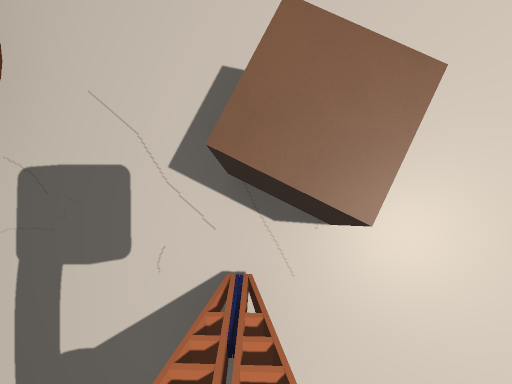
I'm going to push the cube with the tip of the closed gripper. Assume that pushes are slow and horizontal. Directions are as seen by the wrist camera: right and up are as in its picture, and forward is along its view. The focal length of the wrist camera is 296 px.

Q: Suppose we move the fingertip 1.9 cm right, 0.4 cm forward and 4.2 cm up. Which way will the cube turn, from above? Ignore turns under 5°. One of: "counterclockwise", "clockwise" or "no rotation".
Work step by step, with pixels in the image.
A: The push goes from (240, 280) to (284, 180).
In the image, it goes mostly up.
The center of mass is at (312, 131). Projected to the push's height, it's at (304, 146).
The push's line passes through the center of mass.
Pushing up, through the center of mass, slides it with almost no turn.
Answer: no rotation
